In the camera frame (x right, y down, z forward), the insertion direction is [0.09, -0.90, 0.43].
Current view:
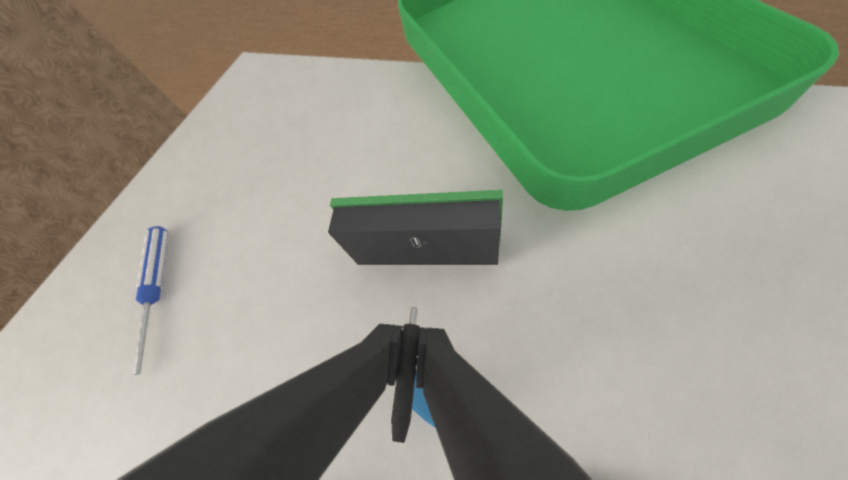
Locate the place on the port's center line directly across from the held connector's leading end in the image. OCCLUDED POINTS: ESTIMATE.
[408, 314]

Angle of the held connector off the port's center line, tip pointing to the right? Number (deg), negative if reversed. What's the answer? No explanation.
+1.4

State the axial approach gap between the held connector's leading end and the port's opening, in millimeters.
33.4 mm

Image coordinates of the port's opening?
[415, 242]

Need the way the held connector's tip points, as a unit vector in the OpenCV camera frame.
[0.11, -0.88, 0.46]

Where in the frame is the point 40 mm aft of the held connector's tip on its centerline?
[400, 427]

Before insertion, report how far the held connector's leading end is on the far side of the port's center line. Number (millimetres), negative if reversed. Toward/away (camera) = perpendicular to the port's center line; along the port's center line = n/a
-8.2

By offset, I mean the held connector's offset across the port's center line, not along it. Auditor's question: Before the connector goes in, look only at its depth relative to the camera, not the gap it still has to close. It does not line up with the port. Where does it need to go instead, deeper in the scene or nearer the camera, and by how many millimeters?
Deeper in the scene, 8.2 mm

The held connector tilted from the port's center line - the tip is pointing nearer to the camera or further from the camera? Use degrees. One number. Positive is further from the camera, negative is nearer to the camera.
+1.6

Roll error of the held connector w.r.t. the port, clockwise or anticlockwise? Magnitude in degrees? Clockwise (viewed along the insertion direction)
clockwise, 11.5°

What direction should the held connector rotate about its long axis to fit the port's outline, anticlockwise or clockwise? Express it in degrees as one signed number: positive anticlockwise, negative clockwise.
+11.5

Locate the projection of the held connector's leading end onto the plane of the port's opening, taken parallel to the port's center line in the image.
[421, 234]

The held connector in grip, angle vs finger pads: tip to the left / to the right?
right

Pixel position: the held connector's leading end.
[414, 310]
